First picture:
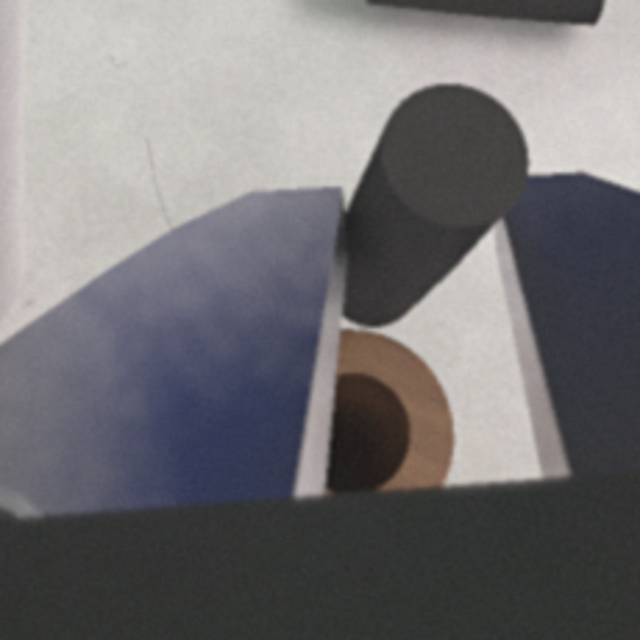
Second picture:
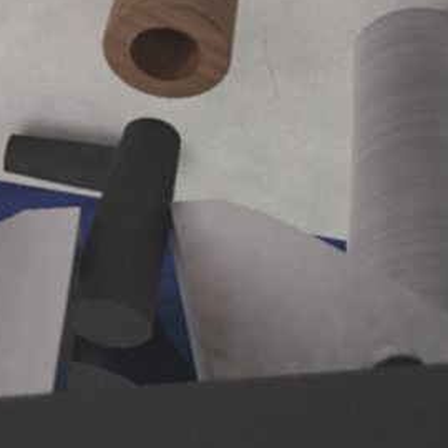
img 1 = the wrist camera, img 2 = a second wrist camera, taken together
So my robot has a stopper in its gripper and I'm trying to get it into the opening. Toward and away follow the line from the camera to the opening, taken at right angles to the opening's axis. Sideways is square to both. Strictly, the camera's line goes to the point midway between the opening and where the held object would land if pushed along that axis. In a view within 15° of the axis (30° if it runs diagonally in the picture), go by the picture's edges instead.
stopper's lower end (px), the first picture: (372, 279)
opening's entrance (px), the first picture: (352, 432)
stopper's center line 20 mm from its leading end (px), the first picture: (414, 216)
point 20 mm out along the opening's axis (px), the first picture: (386, 383)
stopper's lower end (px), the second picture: (152, 137)
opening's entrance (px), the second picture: (166, 54)
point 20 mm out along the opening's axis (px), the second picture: (147, 147)
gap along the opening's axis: 6.1 mm
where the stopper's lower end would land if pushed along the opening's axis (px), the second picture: (157, 111)
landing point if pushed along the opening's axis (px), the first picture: (362, 297)
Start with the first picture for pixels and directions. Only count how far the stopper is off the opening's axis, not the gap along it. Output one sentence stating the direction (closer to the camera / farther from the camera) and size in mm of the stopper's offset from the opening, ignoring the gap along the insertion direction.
The stopper is 12.7 mm farther from the camera.
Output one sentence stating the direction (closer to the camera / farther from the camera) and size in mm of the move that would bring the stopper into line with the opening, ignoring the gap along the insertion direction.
Move it 12.7 mm closer to the camera.
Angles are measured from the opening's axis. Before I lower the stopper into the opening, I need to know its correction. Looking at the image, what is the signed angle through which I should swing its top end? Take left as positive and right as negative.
2°
